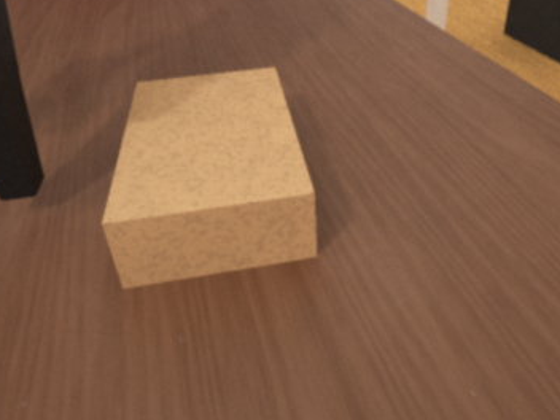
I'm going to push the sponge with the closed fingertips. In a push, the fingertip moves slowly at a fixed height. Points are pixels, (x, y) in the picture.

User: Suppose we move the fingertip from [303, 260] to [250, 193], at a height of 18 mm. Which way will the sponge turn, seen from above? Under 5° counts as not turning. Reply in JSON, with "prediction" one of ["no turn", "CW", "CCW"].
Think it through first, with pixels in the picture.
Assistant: In the picture, it goes mostly up.
The center of mass is at [213, 156]. Projected to the push's height, it's at [212, 147].
The push's line passes through the center of mass.
Pushing up, through the center of mass, slides it with almost no turn.
Answer: {"prediction": "no turn"}
